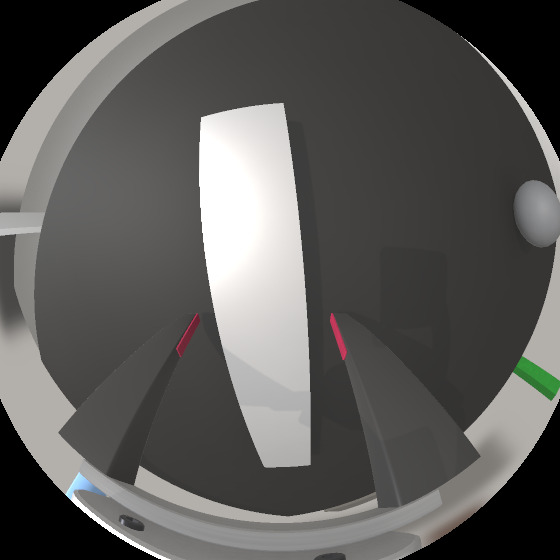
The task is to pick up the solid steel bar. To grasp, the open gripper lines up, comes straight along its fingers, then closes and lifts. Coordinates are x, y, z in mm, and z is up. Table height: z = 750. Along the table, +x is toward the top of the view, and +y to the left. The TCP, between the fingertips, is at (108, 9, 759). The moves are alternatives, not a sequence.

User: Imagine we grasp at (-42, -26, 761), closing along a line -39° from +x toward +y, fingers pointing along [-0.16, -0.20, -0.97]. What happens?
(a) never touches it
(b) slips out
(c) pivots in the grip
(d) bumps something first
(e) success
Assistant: b

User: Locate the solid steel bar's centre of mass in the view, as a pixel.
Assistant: (268, 356)

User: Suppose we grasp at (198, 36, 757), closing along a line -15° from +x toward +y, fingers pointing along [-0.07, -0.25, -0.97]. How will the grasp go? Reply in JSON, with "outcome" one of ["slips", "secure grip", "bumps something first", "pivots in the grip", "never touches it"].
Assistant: {"outcome": "slips"}

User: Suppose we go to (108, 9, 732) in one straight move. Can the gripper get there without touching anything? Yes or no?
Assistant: No

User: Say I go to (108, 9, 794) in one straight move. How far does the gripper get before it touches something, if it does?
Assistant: All the way
